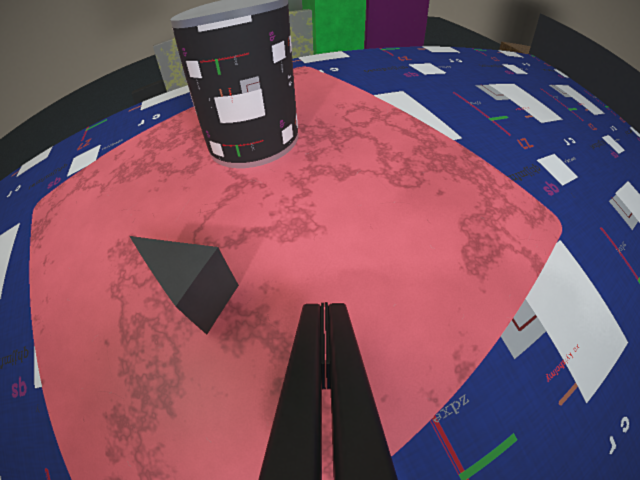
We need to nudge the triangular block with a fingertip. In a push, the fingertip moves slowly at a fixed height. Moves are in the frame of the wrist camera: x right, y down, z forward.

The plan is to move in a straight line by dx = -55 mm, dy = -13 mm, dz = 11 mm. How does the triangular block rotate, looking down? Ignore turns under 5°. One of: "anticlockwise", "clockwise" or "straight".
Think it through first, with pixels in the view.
The push goes from [324, 314] to [193, 272].
In the view, it goes mostly left.
The center of mass is at [185, 280]. Projected to the push's height, it's at [174, 266].
The push's line passes through the center of mass.
Pushing left, through the center of mass, slides it with almost no turn.
Answer: straight
